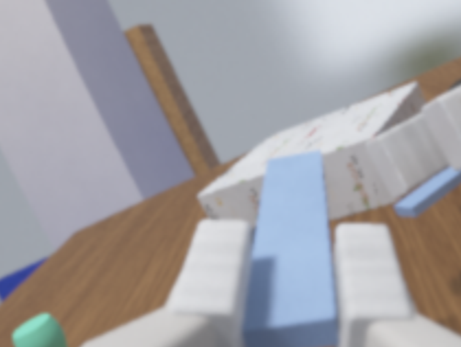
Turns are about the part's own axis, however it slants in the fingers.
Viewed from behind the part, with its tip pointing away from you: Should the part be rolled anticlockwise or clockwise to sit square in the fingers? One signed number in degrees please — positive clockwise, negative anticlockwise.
12
